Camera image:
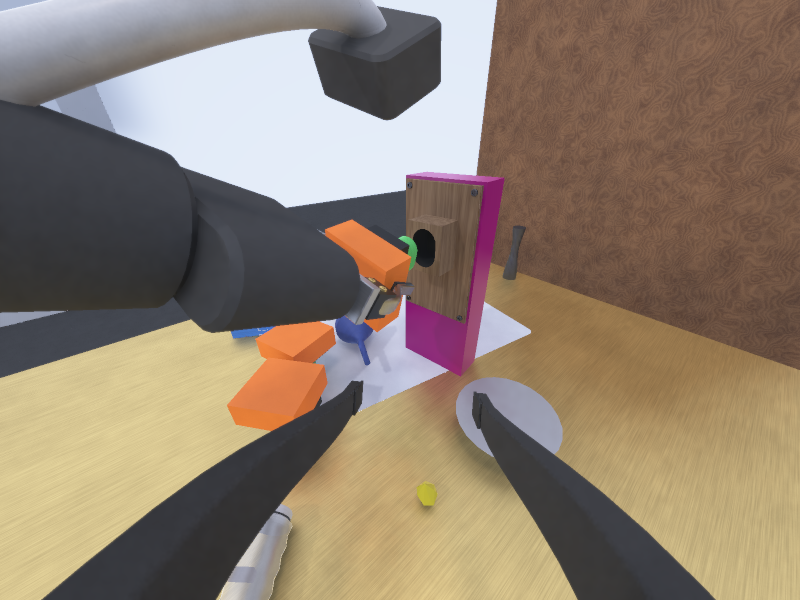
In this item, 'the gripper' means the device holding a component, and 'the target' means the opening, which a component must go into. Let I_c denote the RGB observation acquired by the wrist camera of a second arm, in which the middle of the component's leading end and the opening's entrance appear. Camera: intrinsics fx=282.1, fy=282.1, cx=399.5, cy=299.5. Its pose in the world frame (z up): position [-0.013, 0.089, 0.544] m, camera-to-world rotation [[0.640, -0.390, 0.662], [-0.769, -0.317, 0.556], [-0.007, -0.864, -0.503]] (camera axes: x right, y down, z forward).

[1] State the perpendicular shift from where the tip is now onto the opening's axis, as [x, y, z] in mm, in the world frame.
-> [0.0, 0.4, -3.3]
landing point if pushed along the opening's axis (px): (424, 245)
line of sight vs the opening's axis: 40°
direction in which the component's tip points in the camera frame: [0.65, -0.45, 0.61]
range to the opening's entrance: 26.1 cm
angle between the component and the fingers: 31°
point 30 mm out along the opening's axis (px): (402, 258)
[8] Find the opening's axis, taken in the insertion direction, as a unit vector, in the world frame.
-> [1.00, 0.00, 0.00]
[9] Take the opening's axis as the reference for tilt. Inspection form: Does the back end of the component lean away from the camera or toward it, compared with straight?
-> The back end leans 3° away from the camera.
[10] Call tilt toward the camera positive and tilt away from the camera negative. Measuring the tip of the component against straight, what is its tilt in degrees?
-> +3°
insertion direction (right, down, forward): [0.64, -0.39, 0.66]
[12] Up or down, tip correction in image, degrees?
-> Down 3°
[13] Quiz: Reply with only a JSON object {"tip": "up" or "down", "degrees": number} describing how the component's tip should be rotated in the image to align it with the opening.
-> {"tip": "down", "degrees": 3}
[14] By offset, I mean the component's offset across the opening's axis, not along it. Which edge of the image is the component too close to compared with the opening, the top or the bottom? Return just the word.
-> top
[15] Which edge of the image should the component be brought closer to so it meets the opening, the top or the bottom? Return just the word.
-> bottom
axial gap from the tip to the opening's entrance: 25.0 mm
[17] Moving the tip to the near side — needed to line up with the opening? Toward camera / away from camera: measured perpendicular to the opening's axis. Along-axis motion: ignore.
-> no
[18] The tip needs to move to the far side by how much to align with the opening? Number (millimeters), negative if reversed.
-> 2.1
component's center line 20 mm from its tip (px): (390, 261)
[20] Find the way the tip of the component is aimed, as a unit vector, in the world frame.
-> [1.00, -0.02, 0.08]
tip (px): (406, 253)
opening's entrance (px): (423, 248)
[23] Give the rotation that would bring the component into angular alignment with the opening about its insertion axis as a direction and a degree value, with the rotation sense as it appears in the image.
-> anticlockwise 16 deg
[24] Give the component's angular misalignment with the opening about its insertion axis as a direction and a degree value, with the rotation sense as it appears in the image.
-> clockwise 16 deg
